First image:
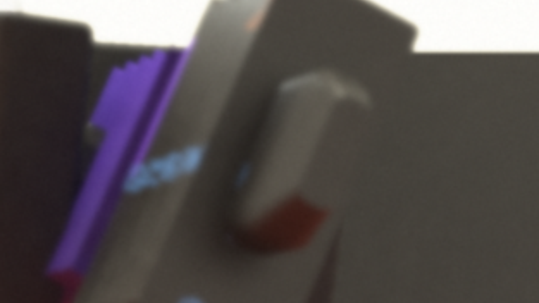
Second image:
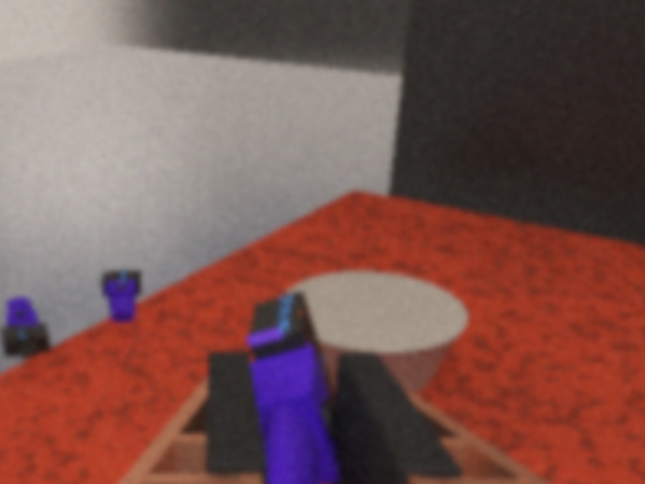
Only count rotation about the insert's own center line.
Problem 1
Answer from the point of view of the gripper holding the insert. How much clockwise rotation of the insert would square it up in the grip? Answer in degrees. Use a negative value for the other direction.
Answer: 20
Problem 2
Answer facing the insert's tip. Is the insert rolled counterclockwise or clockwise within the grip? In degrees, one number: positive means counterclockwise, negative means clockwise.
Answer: -20
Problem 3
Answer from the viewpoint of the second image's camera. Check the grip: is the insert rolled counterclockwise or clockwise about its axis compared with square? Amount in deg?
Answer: counterclockwise, 20°
